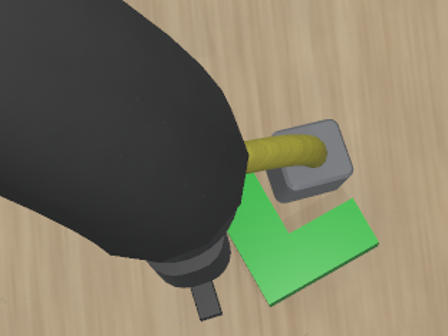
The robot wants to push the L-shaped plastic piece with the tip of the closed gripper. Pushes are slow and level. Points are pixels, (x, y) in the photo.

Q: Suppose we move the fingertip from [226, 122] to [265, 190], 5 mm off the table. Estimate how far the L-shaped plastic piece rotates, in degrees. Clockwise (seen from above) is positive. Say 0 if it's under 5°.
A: 0
